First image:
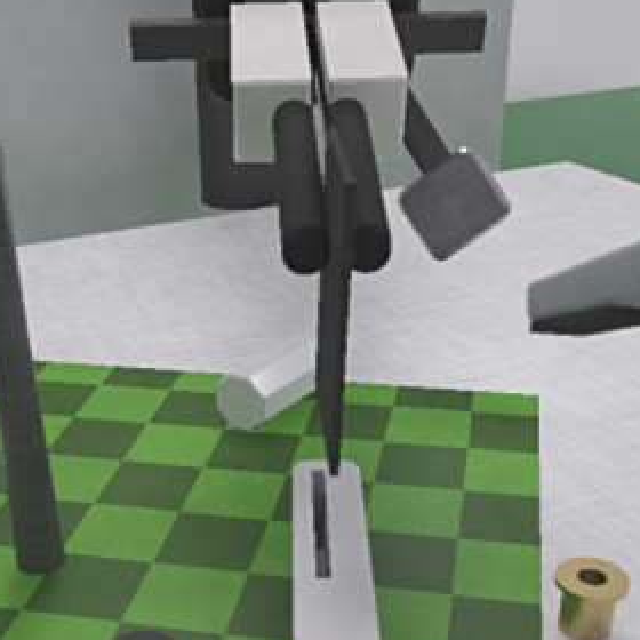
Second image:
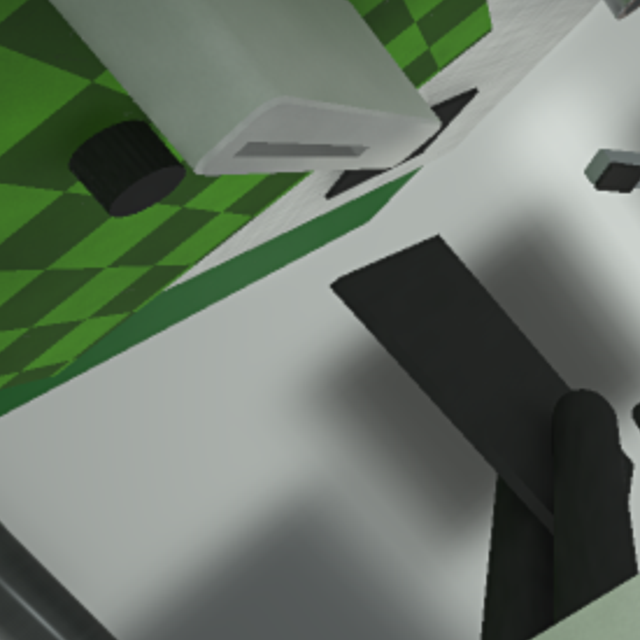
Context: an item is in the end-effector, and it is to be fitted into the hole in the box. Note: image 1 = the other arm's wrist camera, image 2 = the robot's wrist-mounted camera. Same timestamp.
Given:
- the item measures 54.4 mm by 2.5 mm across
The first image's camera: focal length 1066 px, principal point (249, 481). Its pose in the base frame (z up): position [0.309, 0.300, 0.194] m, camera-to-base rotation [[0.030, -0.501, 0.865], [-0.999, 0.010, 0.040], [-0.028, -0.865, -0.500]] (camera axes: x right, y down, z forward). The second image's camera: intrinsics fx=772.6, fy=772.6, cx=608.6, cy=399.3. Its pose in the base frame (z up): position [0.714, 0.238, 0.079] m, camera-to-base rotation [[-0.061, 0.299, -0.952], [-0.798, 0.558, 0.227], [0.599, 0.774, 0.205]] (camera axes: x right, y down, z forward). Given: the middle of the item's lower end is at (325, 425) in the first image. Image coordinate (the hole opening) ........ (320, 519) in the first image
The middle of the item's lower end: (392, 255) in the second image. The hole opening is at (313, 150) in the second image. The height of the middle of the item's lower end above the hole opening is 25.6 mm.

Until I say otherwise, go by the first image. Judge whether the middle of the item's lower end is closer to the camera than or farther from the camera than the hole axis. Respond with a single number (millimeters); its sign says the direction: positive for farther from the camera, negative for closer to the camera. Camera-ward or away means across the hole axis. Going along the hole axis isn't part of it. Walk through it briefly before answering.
The first image: leading end at (325, 425), hole at (320, 519)
The second image: leading end at (392, 255), hole at (313, 150)
Let g be the gap along the axis, d the offset away from the first image's camera, and s the offset to the right in the first image
s ≈ 1.3 mm
In the first image it looks 25.2 mm out along the axis: 0.85 g + 0.53 d = 25.2
In the second image it looks 23.1 mm out along the axis: 0.97 g - 0.23 d - 0.07 s = 23.1
Solving: g = 25.5 mm, d = 6.7 mm
So: +6.7
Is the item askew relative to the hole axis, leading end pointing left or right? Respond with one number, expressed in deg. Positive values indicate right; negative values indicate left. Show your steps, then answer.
Leading end at (325, 425)
50 mm back along its center line: (335, 243)
If it were straight, that would be at (327, 243)
The difference has a component of 8.0 px right
At about 4.1 px/mm, that's 8.0 / 4.1 = 2.0 mm
Its tail end leans asin(2.0 / 50) = 2° that way, so its leading end points left
So: -2
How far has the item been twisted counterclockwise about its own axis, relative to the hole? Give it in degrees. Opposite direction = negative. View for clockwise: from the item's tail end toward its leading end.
+3
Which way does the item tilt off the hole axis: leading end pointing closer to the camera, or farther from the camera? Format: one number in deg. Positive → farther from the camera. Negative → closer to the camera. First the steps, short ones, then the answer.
Leading end at (325, 425)
50 mm back along its center line: (335, 243)
If it were straight, that would be at (327, 243)
The difference has a component of 0.4 px closer to the camera
At about 1.26 px/mm, that's 0.4 / 1.26 = 0.3 mm
Its tail end leans asin(0.3 / 50) = 0° that way
So: 0
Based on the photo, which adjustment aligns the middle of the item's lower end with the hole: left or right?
Left
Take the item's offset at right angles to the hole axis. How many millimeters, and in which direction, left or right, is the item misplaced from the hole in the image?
1.3 mm, right
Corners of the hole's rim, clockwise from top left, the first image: (311, 469), (324, 469), (331, 578), (315, 578)
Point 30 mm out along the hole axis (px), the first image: (321, 422)
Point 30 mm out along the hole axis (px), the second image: (412, 273)
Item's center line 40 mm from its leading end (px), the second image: (525, 408)
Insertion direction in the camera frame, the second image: [-0.60, -0.77, -0.20]
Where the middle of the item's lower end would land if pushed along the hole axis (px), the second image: (303, 145)
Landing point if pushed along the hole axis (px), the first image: (325, 506)
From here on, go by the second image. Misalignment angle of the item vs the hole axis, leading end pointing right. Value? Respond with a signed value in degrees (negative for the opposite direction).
-2
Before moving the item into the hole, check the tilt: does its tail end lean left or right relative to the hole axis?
Right
